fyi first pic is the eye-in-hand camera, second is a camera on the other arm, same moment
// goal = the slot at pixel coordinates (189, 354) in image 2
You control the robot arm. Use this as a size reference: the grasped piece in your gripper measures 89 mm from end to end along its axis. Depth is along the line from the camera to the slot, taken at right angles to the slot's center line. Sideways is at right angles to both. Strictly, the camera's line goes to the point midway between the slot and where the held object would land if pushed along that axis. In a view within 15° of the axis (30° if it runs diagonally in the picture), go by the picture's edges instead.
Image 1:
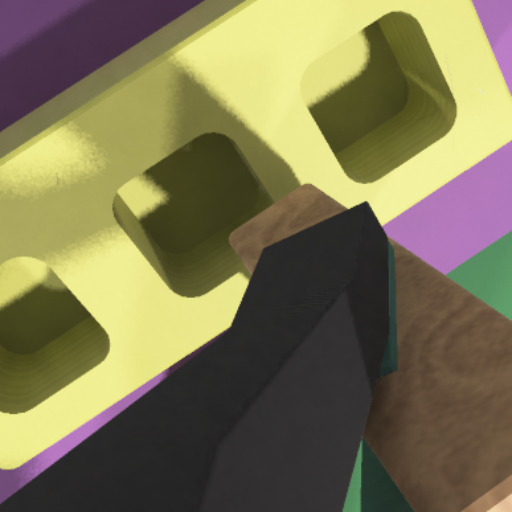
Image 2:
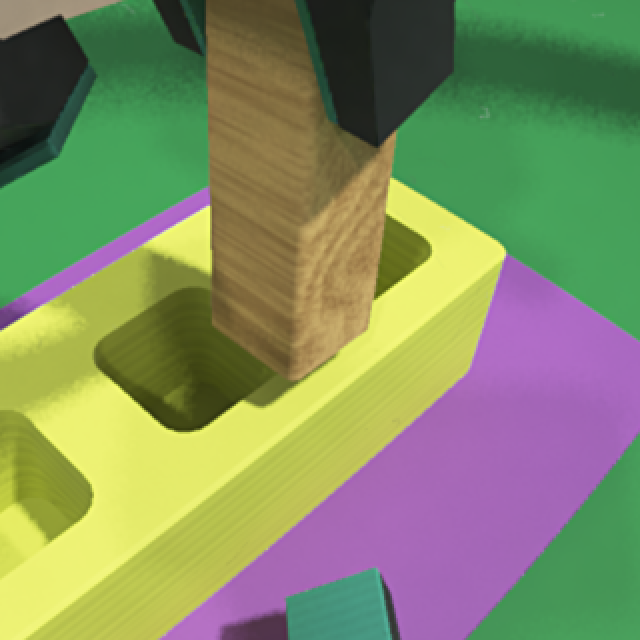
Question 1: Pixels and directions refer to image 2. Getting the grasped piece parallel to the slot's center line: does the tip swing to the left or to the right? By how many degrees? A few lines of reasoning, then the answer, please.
Tip at (290, 327)
30 mm back along its center line: (301, 151)
If it were straight, that would be at (303, 160)
The difference has a component of 1.2 px to the left
At about 8.05 px/mm, that's 1.2 / 8.05 = 0.1 mm
Its tail end leans asin(0.1 / 30) = 0° that way
=> 0°
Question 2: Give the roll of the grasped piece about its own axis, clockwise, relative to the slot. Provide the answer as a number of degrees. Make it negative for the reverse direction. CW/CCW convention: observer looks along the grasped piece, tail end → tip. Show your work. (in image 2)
Across its tip, its midline runs from (252, 301) to (330, 355)
Matched to the slot, that would run from (252, 301) to (330, 354)
So it's rolled about 0°
=> 0
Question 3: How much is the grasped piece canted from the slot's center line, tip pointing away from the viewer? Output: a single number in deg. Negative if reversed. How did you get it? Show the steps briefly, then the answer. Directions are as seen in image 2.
Tip at (290, 327)
30 mm back along its center line: (301, 151)
If it were straight, that would be at (303, 160)
The difference has a component of 9.7 px away from the viewer
At about 4.6 px/mm, that's 9.7 / 4.6 = 2.1 mm
Its tail end leans asin(2.1 / 30) = 4° that way, so its tip points toward the viewer
=> -4
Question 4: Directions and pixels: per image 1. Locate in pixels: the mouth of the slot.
(202, 218)
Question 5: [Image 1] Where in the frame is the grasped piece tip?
(293, 247)
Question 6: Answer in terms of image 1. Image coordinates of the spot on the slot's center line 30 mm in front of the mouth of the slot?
(230, 279)
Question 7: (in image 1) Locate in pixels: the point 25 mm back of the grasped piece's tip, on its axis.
(334, 290)
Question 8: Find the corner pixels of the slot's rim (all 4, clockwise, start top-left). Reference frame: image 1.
(99, 200), (221, 120), (295, 234), (184, 308)
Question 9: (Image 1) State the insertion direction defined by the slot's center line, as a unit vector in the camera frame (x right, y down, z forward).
[-0.32, -0.41, 0.85]
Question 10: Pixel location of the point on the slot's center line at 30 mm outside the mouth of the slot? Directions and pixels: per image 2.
(182, 200)
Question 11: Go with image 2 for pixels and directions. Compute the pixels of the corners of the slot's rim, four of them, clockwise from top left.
(79, 352), (194, 278), (300, 356), (182, 444)
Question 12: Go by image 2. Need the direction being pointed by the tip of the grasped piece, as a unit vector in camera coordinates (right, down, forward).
[0.02, 0.68, 0.73]
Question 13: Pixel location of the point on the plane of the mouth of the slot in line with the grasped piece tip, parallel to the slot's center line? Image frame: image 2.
(287, 358)
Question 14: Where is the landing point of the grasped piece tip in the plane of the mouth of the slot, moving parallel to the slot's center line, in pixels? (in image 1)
(284, 235)
